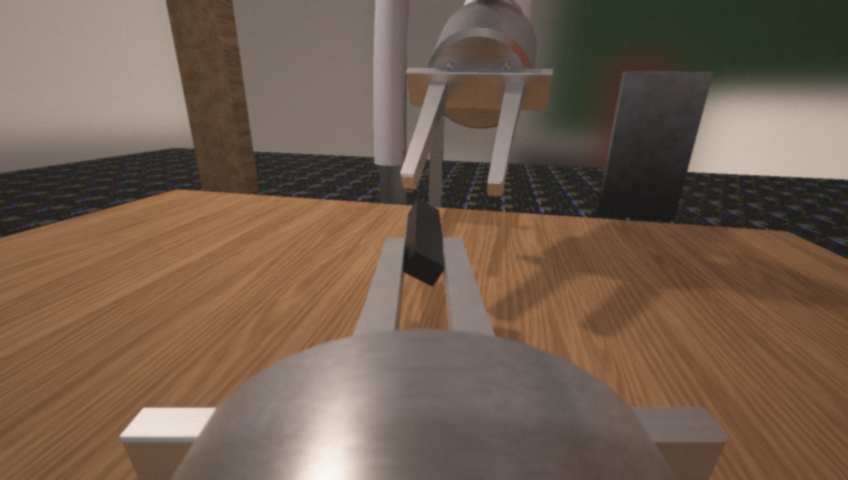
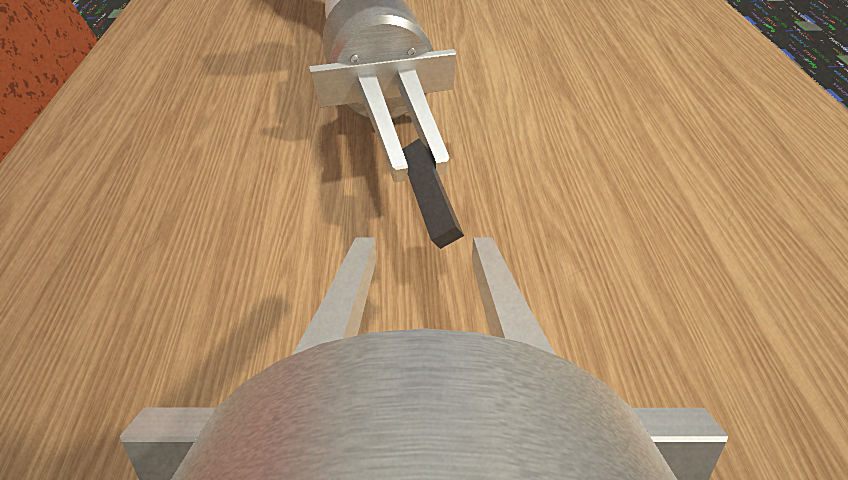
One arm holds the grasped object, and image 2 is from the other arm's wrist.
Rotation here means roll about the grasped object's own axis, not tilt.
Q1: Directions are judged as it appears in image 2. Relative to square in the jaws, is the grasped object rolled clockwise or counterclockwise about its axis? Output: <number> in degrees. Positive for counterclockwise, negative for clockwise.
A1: 30
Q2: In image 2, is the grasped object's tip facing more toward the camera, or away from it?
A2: toward
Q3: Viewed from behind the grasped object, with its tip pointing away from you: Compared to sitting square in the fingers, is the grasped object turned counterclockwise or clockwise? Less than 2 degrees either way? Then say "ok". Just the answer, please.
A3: clockwise
